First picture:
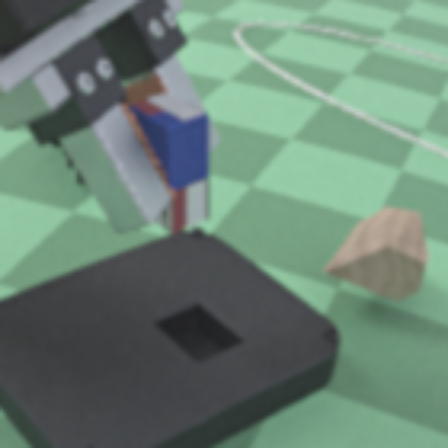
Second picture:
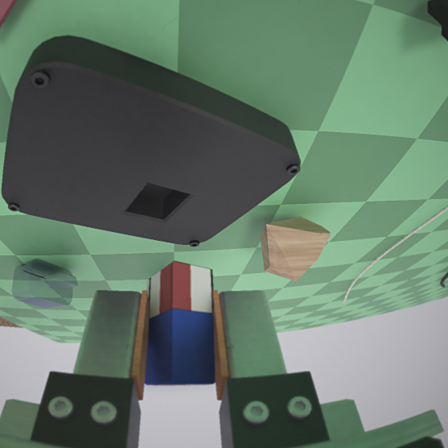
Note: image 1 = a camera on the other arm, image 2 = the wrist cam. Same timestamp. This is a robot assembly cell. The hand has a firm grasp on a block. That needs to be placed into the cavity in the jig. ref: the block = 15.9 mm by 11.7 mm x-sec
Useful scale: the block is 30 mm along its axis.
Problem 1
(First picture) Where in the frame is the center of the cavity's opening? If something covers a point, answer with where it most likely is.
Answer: [198, 329]
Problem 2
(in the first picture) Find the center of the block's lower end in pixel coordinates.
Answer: [171, 214]
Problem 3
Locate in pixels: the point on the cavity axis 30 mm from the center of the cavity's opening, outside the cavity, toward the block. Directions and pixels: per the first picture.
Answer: [205, 234]
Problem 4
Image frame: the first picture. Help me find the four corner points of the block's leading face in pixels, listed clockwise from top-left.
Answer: [137, 209], [170, 195], [205, 220], [172, 234]
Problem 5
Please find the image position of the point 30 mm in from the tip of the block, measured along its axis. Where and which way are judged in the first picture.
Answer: [167, 108]
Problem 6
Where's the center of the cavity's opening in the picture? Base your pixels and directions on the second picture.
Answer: [156, 205]
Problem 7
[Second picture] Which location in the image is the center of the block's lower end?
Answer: [178, 273]
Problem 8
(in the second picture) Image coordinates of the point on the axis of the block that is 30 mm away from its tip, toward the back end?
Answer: [178, 385]
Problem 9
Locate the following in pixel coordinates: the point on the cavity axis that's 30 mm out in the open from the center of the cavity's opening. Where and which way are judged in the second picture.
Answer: [159, 289]
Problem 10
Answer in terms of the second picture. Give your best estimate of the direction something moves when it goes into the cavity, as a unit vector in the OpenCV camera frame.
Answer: [-0.06, -0.86, 0.50]
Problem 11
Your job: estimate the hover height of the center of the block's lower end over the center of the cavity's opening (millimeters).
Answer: 29 mm
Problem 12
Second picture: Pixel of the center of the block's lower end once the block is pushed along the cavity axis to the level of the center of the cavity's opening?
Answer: [173, 184]
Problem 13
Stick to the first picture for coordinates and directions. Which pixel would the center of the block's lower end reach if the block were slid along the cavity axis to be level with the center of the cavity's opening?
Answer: [167, 305]
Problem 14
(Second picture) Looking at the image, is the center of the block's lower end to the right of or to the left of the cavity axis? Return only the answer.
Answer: right
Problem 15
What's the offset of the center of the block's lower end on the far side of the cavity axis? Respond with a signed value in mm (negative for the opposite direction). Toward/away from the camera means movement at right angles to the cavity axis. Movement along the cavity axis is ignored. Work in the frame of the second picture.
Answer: -12
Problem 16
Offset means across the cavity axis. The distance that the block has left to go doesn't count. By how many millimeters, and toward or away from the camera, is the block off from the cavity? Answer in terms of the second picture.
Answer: 12 mm toward the camera.
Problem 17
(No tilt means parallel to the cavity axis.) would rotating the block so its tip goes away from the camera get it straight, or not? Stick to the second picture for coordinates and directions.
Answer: no
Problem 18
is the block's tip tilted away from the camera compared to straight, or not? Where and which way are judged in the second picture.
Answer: yes
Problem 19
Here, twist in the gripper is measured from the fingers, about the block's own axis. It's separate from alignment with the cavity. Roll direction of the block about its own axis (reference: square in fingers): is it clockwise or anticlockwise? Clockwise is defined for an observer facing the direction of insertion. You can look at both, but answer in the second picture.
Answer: clockwise
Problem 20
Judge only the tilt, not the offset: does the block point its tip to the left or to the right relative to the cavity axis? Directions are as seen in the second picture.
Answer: right
